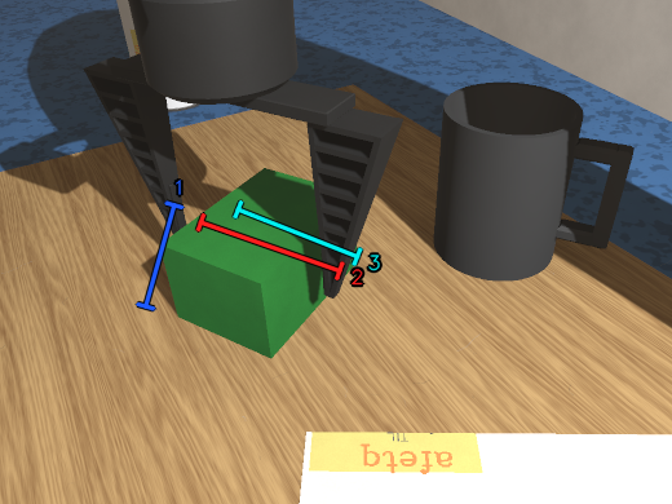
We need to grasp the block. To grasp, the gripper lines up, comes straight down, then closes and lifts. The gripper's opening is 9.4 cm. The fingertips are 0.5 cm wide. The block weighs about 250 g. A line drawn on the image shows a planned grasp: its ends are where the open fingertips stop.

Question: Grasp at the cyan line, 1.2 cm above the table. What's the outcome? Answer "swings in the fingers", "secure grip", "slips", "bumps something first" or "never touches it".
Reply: secure grip
